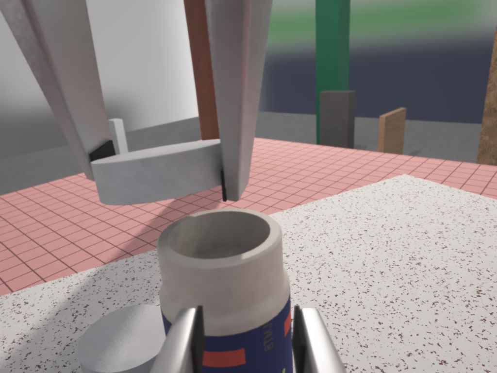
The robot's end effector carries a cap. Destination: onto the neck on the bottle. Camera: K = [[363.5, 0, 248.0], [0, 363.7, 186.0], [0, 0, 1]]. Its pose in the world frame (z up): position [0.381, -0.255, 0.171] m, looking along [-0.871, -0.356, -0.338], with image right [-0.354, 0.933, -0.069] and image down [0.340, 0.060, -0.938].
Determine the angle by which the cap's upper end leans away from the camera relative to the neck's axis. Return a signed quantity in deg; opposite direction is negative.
9
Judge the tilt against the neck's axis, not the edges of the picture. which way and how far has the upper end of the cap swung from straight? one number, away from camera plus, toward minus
+9°
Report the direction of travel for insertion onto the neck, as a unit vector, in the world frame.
[0.00, 0.00, -1.00]
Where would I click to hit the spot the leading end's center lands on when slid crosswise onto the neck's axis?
x=215, y=194
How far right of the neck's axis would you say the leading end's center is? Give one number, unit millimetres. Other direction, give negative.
-18.7
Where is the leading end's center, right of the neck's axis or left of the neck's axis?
Left
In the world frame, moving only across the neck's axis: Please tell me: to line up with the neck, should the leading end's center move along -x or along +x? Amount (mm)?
+x, 4.9 mm
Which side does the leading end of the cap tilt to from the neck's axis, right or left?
Right
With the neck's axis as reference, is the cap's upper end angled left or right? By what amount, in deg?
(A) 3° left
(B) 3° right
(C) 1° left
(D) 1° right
A
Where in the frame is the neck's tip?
x=219, y=232
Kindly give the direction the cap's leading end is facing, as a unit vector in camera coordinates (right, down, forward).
[0.15, 0.97, 0.20]
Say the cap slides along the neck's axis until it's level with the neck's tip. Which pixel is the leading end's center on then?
x=173, y=221
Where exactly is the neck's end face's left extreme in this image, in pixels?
x=158, y=241
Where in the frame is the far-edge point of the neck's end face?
x=213, y=209
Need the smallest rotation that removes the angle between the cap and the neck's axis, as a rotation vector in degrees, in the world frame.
[-7, 6, 0]
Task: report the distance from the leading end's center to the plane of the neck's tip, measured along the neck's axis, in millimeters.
16.7 mm
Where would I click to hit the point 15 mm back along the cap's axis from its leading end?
x=161, y=152
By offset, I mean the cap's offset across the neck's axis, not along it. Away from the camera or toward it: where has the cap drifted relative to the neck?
Away from it
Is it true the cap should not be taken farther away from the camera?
Yes
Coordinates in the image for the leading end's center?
x=168, y=186
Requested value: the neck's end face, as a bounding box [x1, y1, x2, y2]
[158, 208, 278, 264]
